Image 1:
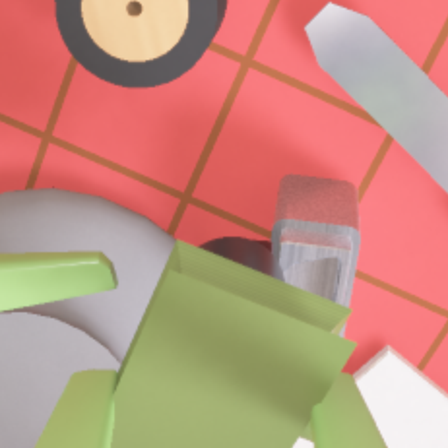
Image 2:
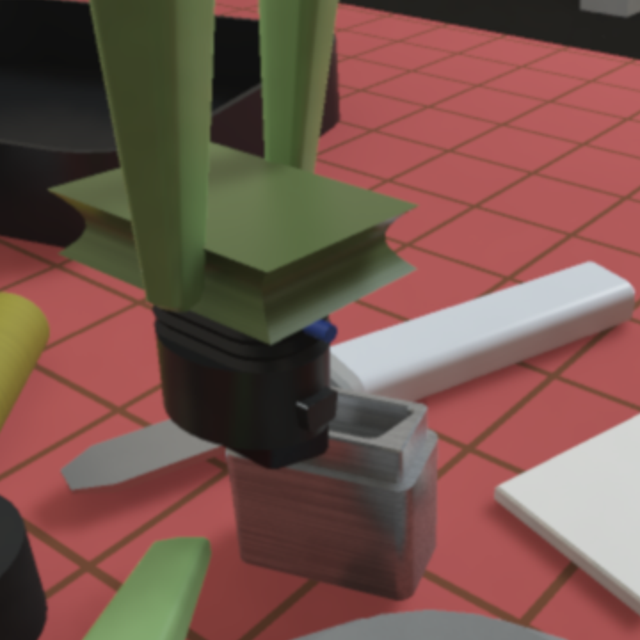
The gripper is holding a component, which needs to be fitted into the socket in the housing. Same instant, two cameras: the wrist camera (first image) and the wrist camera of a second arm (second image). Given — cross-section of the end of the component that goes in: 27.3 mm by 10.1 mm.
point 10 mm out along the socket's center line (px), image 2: (327, 363)
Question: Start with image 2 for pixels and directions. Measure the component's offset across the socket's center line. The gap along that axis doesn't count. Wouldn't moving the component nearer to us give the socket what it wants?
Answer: No
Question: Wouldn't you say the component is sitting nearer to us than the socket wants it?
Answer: Yes
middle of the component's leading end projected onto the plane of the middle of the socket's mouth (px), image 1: (227, 274)
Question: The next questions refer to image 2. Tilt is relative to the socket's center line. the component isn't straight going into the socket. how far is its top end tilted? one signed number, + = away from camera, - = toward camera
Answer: +2.6°
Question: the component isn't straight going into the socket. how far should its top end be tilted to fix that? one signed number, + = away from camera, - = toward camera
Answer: -2.6°
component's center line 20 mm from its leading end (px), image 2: (242, 327)
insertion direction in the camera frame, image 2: [-0.01, 0.83, 0.56]
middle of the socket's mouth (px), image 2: (330, 410)
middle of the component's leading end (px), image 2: (248, 435)
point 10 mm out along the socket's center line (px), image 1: (304, 338)
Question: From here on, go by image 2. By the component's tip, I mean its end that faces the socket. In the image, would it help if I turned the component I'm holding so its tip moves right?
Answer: Yes
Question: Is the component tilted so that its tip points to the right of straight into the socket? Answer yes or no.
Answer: no
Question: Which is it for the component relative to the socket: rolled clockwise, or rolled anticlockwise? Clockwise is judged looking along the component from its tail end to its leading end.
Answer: clockwise
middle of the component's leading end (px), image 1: (225, 285)
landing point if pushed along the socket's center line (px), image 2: (251, 459)
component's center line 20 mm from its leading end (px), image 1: (218, 339)
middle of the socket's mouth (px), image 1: (306, 313)
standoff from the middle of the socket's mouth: 4.9 mm
